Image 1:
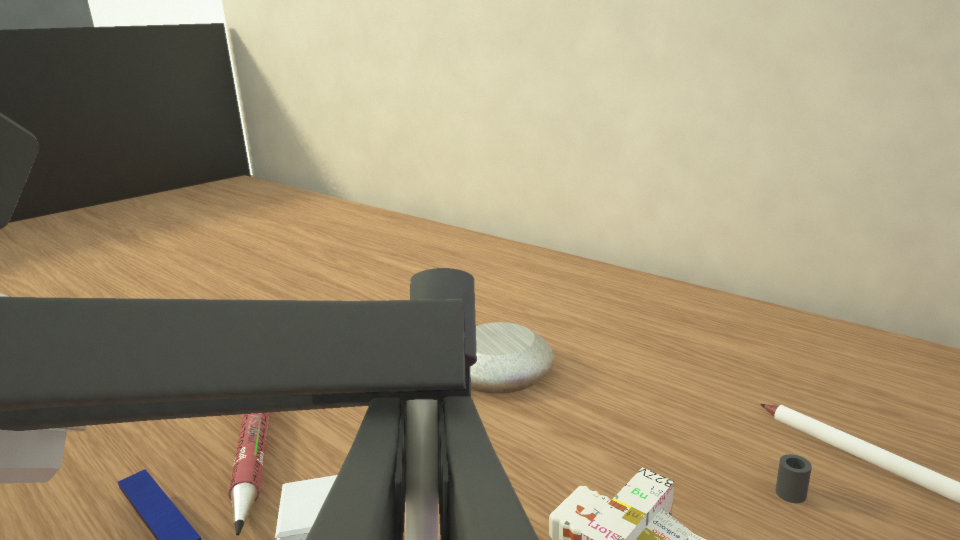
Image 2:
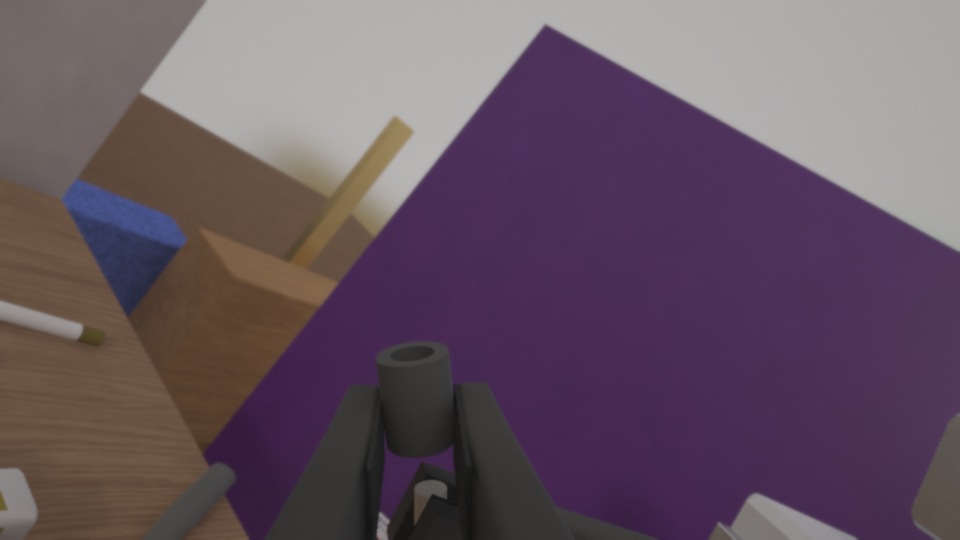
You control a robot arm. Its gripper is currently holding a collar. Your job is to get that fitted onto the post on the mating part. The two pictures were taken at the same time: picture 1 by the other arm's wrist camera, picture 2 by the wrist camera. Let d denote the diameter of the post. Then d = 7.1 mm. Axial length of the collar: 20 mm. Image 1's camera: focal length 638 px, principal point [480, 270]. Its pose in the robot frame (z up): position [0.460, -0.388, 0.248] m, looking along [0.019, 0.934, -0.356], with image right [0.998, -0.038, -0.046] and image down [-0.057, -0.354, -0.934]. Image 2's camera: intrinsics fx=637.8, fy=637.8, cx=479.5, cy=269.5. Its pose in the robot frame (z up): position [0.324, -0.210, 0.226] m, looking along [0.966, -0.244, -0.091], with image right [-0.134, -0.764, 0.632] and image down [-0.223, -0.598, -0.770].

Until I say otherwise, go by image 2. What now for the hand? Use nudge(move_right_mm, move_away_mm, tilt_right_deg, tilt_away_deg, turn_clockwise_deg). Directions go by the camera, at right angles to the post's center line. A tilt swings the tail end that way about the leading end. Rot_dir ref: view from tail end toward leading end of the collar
nudge(1.9, -4.7, 6, 1, 0)
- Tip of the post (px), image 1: [421, 401]
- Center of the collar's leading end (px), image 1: [443, 362]
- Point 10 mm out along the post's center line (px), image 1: [422, 356]
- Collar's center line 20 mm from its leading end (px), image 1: [442, 282]
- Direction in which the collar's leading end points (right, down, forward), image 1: [0.03, 0.92, -0.40]
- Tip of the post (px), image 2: [430, 488]
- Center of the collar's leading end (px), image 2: [422, 440]
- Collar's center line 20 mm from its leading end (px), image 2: [412, 355]
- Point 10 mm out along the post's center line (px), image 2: [430, 445]
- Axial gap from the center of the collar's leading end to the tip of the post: 8.8 mm
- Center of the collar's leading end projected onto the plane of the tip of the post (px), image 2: [422, 477]
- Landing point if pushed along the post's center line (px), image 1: [443, 401]

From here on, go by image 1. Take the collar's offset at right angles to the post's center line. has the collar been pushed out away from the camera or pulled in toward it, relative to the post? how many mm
pushed out away from the camera, 1.3 mm
